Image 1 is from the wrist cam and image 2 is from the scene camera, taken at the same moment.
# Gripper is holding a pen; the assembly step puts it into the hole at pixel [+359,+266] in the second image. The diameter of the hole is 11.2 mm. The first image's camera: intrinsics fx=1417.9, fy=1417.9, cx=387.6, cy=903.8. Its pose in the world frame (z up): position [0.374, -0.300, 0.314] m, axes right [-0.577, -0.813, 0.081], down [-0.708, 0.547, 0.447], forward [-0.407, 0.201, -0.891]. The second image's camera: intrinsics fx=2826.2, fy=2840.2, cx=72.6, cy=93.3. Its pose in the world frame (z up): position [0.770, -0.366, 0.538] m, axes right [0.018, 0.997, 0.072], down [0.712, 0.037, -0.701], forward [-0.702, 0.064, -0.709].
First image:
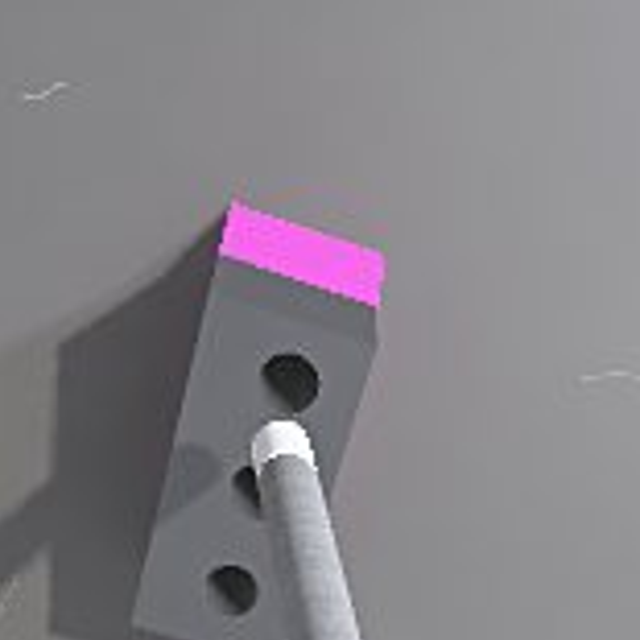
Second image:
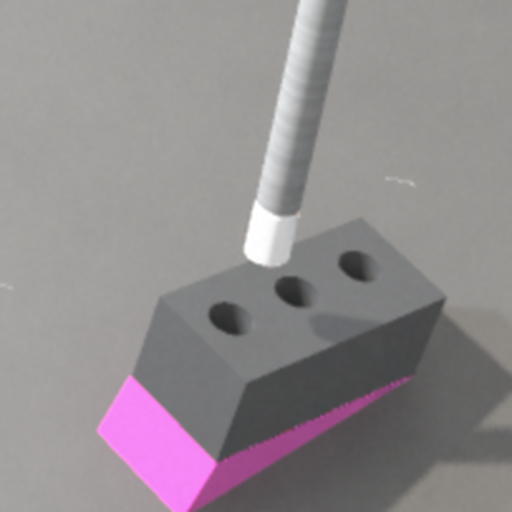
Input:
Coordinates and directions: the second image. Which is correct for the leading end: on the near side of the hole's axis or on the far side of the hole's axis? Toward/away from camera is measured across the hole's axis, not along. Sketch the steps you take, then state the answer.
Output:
The second image: leading end at (266, 256), hole at (359, 266)
The first image: leading end at (280, 447), hole at (231, 591)
Let g be the gap along the axis, d the offset away from the second image's camera, and s the offset to the right in the second image
s ≈ -21.2 mm
In the second image it looks -6.0 mm out along the axis: 0.79 g + 0.61 d + 0.01 s = -6.0
In the first image it looks 4.5 mm across the axis (right is positive): 0.46 d - 0.89 s = 4.5
Solving: g = 16.8 mm, d = -31.2 mm
So: Near side
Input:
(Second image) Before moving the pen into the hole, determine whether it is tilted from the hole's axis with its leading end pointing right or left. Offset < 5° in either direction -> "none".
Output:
Right
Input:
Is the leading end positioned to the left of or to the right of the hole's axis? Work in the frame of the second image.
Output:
Left
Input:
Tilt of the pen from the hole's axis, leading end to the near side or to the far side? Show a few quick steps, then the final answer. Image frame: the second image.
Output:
Leading end at (266, 256)
50 mm back along its center line: (308, 71)
If it were straight, that would be at (329, 88)
The difference has a component of 9.5 px to the far side
At about 2.58 px/mm, that's 9.5 / 2.58 = 3.7 mm
Its rear end leans asin(3.7 / 50) = 4° that way, so its leading end points to the near side
So: Near side
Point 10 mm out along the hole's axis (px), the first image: (227, 613)
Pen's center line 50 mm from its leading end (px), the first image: (310, 581)
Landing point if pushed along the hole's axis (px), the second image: (246, 310)
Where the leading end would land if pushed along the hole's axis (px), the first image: (284, 413)
